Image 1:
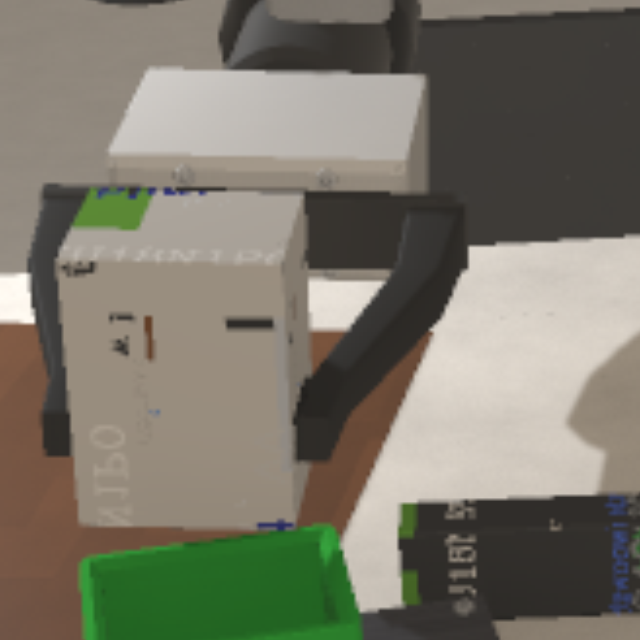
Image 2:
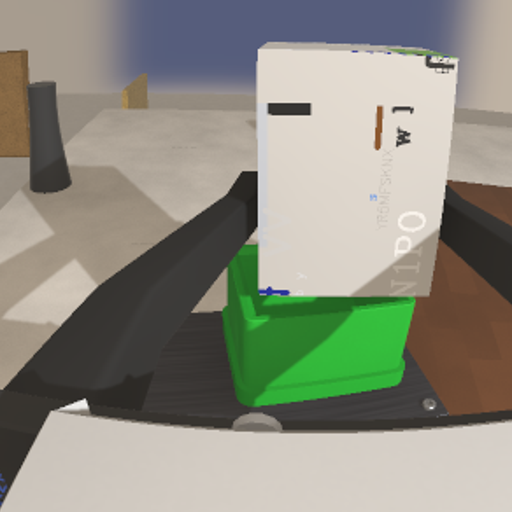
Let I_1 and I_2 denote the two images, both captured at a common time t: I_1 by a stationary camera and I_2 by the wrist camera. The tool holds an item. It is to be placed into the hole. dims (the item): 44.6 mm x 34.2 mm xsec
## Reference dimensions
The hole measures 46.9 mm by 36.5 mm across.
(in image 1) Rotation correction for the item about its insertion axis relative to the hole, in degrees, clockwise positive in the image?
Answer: -14.1
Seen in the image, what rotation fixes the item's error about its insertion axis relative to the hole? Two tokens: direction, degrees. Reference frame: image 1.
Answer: anticlockwise 14.1
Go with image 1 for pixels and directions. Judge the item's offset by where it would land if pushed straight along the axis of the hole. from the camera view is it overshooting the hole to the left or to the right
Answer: to the left
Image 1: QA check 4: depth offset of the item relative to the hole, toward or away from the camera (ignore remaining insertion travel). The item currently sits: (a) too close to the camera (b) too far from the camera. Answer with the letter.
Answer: b
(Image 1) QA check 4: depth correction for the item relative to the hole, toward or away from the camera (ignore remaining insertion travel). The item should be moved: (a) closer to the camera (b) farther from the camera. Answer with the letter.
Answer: a
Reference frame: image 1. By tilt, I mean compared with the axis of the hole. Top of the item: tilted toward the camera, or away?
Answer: Toward
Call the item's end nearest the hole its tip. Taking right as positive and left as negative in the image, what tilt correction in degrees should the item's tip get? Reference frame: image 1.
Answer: 2.2°
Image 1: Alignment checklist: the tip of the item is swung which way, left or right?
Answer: left
